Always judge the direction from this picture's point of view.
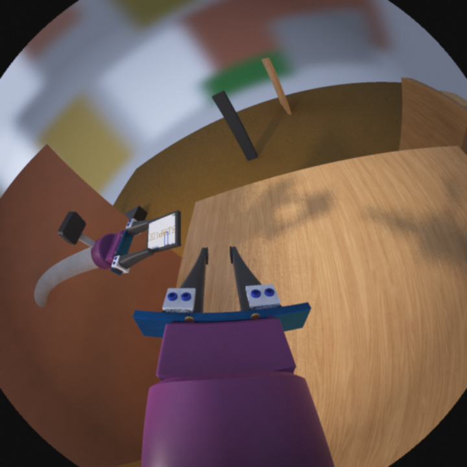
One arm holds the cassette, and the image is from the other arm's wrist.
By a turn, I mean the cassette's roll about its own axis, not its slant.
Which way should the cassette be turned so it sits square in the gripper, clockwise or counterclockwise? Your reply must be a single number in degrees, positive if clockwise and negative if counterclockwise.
18
